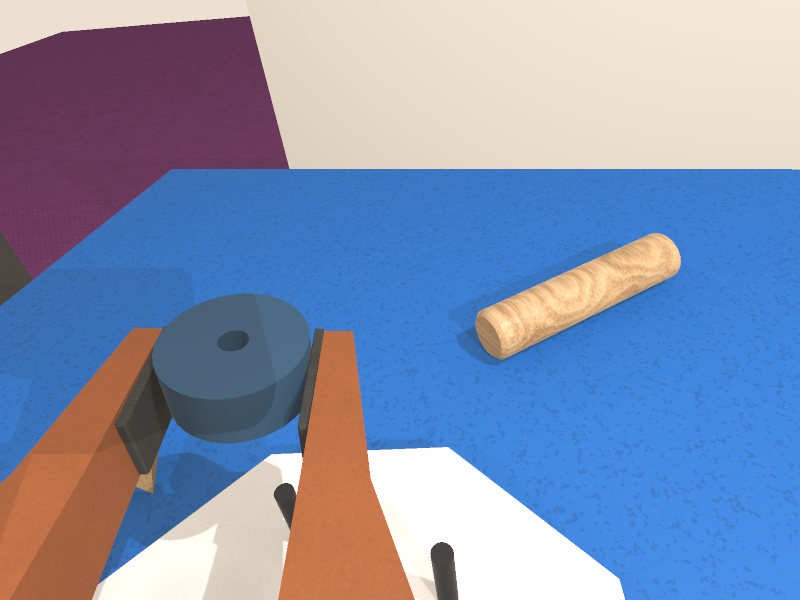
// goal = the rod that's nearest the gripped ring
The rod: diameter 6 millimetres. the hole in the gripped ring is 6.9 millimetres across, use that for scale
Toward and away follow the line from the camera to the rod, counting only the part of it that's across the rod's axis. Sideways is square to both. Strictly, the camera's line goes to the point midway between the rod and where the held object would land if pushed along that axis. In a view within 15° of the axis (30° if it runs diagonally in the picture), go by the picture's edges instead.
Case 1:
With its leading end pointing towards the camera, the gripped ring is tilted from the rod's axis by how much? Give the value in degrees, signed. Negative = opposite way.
-4.1
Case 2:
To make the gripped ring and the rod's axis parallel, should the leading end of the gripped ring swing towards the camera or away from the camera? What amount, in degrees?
towards, 4.1°
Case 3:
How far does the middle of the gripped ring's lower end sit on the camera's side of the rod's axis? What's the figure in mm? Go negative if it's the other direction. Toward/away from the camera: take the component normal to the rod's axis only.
-0.4
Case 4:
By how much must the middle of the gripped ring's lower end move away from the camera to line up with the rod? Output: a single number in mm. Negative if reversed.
-0.4
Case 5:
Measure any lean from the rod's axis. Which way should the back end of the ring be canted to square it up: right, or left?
It should be canted left.
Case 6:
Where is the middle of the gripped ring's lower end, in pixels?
[243, 385]
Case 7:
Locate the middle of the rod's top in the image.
[283, 492]
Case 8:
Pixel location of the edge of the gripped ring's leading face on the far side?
[224, 342]
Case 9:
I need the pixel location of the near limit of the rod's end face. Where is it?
[287, 500]
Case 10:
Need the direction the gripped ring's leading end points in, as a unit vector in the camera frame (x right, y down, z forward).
[-0.02, 0.78, 0.63]
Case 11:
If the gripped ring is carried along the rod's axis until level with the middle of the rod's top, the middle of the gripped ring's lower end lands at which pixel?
[288, 488]
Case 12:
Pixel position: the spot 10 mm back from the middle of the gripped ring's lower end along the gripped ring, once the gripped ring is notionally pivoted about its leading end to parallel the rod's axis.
[230, 355]
